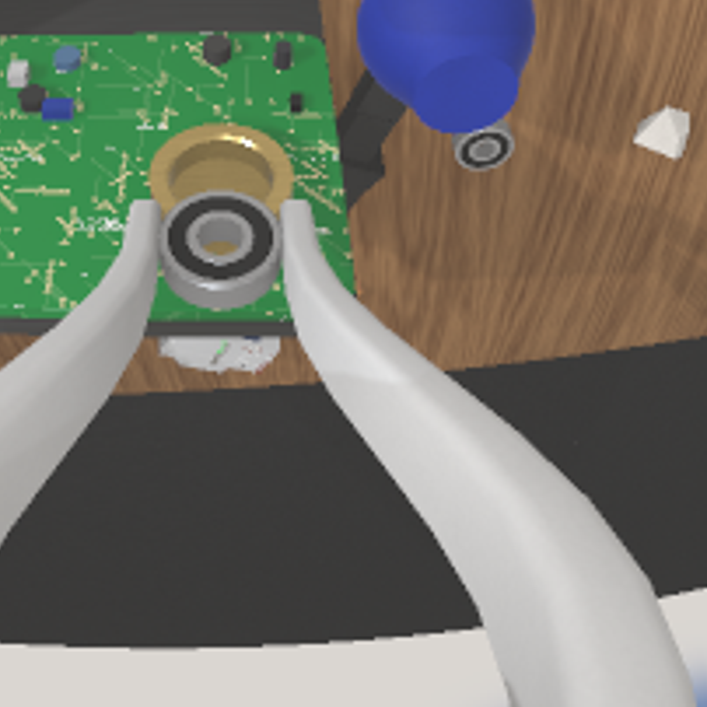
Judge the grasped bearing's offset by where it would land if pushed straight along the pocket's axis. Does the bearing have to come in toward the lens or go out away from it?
out
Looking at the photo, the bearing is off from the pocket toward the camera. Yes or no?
Yes
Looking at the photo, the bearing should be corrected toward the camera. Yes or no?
No
